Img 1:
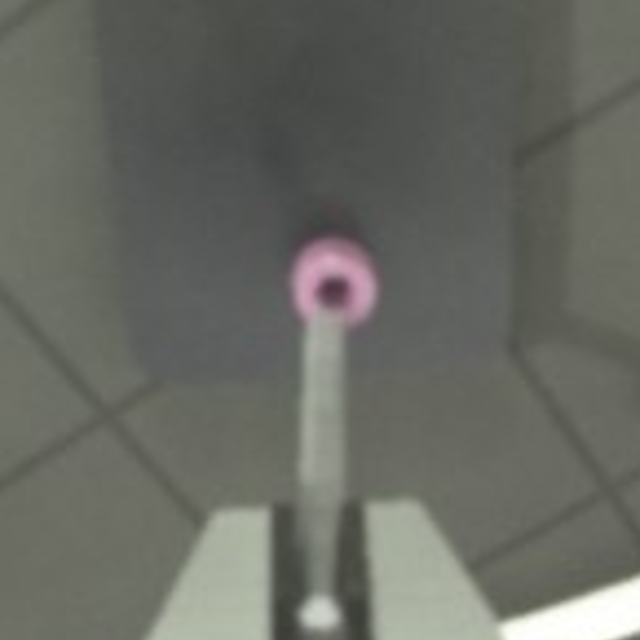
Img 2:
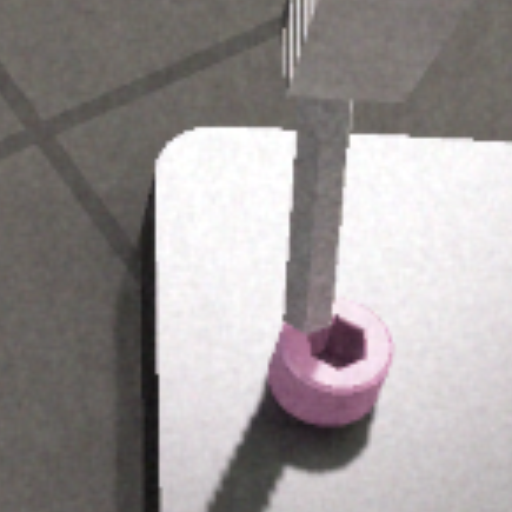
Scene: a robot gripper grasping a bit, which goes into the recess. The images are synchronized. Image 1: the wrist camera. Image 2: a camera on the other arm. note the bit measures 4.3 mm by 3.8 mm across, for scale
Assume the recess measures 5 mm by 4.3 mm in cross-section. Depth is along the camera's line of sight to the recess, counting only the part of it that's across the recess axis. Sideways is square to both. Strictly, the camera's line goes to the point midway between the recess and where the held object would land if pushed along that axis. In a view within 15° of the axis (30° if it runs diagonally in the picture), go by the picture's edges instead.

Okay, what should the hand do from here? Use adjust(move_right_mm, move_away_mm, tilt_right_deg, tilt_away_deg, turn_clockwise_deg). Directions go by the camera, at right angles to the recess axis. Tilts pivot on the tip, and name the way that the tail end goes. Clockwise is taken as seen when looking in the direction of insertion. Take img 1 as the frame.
adjust(1.4, -2.6, 3, -8, -10)

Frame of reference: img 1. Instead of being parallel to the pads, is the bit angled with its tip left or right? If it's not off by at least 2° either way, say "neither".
right
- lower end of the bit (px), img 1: (325, 322)
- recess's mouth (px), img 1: (335, 294)
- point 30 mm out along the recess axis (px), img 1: (346, 427)
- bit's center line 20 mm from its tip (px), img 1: (323, 432)
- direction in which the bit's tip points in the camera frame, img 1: [0.03, -0.65, 0.76]
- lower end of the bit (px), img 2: (308, 314)
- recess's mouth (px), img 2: (337, 342)
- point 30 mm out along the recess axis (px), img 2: (424, 108)
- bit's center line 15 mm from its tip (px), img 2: (318, 194)
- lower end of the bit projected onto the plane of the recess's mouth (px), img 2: (304, 326)
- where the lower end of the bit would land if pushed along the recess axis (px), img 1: (324, 315)
